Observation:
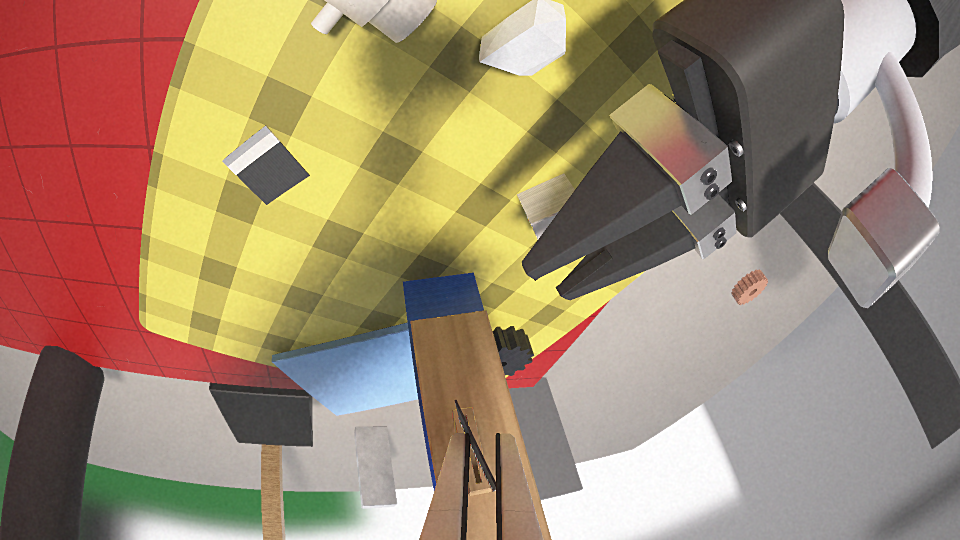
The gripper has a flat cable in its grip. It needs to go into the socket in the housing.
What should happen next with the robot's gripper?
Swing the flat cable's back end 2 deg to the right and 8 deg further from the camera, pivoting on its leading end. Roll it 13 deg clockwise, as seen from its back end. Shift the flat cable 2.6 mm to the left and 7.1 mm further from the camera. Then push it straight in.
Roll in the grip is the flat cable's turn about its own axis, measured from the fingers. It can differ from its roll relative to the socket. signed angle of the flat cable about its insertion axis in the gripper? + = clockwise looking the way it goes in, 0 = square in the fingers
-26°
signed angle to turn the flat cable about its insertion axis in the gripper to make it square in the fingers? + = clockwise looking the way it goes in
+26°
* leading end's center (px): [476, 456]
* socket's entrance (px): [471, 448]
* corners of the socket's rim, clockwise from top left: [461, 415], [466, 414], [481, 482], [476, 483]
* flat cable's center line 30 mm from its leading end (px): [475, 444]
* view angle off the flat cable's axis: 7 deg
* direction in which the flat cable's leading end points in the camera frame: [0.00, 0.57, 0.82]
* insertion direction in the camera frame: [-0.05, 0.67, 0.74]
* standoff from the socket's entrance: 13.8 mm
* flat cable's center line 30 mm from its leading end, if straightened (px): [481, 431]
